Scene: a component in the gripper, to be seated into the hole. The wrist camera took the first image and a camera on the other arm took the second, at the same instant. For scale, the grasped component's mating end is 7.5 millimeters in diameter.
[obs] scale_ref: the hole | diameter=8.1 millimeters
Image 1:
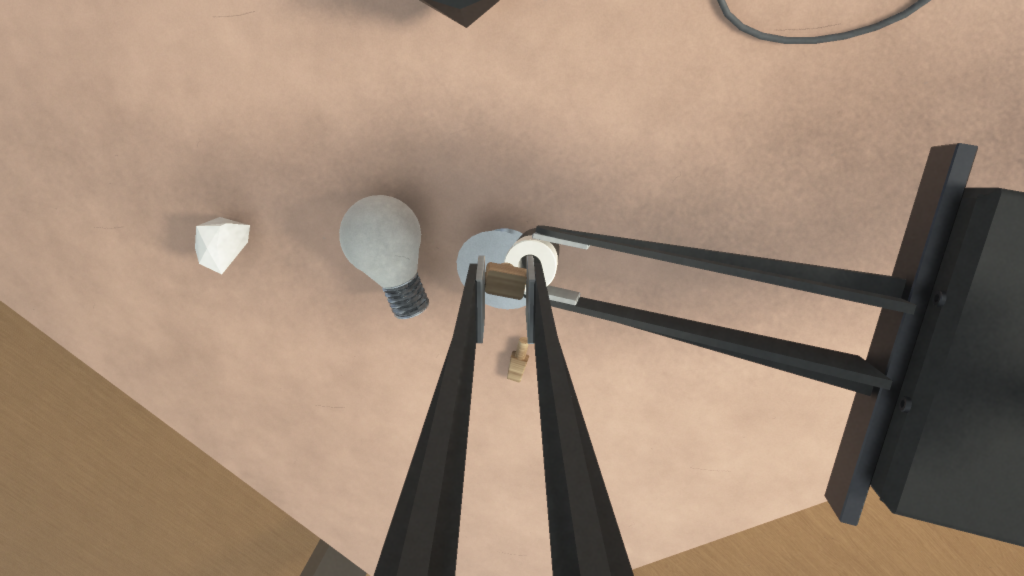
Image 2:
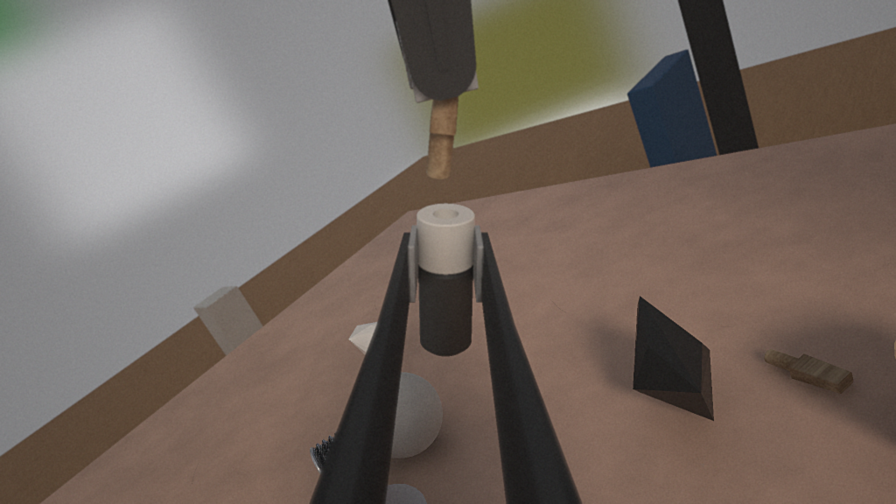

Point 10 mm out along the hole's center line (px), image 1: (527, 270)
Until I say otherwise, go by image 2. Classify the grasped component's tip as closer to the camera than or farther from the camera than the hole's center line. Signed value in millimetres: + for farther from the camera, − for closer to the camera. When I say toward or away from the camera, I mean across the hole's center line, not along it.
6.8
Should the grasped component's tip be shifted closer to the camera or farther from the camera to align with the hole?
Closer
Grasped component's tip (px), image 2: (438, 174)
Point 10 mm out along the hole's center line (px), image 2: (445, 183)
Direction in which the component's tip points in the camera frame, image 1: [-0.01, -0.09, 1.00]
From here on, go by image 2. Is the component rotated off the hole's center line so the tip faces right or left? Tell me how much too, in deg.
5° left
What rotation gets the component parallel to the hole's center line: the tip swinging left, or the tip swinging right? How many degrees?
5° right
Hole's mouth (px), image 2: (445, 213)
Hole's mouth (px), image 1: (529, 266)
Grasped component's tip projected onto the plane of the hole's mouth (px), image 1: (508, 269)
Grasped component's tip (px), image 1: (505, 273)
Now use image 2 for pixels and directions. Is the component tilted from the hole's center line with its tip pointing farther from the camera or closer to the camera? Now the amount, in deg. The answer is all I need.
5° farther
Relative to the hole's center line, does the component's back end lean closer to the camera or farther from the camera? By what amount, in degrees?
5° closer
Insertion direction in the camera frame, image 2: [0.00, 0.90, 0.44]
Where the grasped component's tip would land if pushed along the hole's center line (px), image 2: (438, 205)
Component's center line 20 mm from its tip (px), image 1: (505, 279)
